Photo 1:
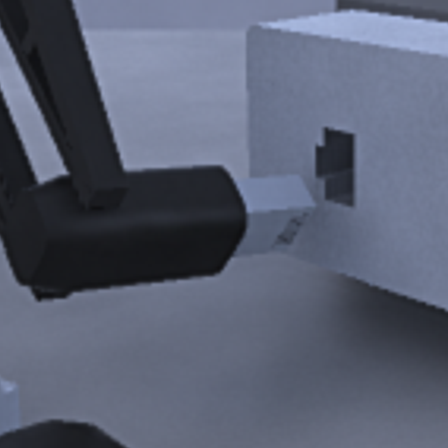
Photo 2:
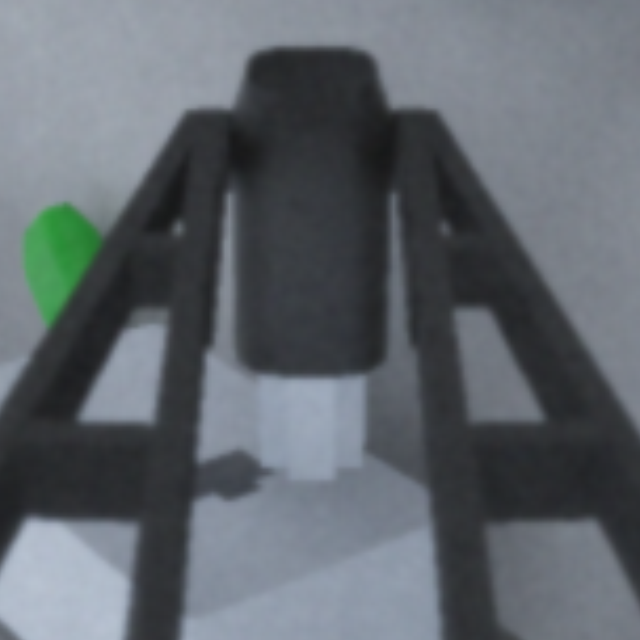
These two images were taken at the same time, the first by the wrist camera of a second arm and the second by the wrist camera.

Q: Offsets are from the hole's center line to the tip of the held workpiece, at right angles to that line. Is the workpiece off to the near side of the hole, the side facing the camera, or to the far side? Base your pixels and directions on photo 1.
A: far
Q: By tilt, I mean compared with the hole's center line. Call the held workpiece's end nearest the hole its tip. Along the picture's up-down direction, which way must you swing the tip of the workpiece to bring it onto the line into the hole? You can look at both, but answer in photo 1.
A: Upward
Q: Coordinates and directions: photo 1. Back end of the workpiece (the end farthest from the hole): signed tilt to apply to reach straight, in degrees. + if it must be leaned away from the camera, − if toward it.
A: -2°
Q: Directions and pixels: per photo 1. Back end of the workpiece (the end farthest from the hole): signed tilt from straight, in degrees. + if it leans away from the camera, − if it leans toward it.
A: 2°
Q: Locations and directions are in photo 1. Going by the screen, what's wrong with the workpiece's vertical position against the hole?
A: It's low
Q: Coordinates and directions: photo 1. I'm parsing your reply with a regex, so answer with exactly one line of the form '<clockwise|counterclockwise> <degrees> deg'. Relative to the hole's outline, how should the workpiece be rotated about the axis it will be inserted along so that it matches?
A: counterclockwise 38 deg
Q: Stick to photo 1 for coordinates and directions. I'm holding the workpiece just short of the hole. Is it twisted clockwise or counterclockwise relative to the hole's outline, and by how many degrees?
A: Clockwise, 38 degrees.
